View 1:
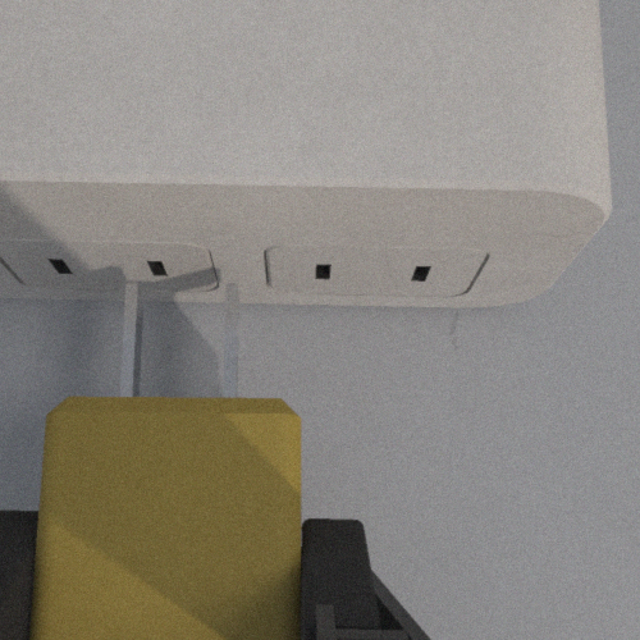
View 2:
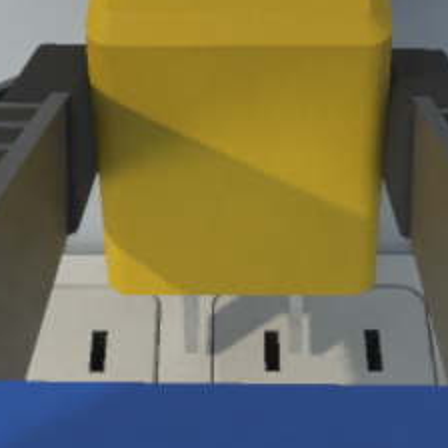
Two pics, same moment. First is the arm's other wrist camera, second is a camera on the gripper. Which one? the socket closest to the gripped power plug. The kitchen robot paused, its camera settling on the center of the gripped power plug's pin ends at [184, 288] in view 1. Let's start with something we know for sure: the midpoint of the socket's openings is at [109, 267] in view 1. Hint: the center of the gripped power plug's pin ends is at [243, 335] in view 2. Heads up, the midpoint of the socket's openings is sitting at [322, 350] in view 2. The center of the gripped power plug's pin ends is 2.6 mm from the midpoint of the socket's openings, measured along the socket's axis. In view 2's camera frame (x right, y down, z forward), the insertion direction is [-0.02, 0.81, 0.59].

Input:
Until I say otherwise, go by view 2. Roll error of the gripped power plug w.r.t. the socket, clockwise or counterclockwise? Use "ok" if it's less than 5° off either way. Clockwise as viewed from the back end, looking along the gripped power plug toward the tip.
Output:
ok
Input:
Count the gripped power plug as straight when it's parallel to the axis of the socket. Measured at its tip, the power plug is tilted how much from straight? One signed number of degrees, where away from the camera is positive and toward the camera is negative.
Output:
+2°
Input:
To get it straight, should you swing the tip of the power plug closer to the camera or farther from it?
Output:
closer
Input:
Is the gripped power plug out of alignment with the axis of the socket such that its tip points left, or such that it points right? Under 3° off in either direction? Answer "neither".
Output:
neither
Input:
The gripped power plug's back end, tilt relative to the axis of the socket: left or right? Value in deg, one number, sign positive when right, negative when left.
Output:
-1
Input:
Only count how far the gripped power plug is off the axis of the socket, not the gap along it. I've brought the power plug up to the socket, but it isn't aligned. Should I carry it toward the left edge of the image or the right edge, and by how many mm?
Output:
The right edge, 10 mm
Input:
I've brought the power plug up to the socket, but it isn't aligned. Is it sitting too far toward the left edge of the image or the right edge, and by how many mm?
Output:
The left edge, 10 mm
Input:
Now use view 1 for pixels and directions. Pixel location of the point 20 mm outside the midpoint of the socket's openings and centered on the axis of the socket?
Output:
[97, 419]
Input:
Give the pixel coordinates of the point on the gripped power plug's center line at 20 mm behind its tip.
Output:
[178, 442]
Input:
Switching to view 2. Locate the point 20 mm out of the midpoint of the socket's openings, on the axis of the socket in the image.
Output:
[329, 235]
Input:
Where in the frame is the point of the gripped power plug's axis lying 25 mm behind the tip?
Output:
[241, 189]
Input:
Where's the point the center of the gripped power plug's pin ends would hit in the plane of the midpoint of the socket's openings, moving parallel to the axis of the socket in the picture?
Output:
[243, 349]
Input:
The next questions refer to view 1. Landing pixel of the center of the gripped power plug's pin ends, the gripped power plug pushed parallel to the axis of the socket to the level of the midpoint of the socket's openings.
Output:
[185, 269]
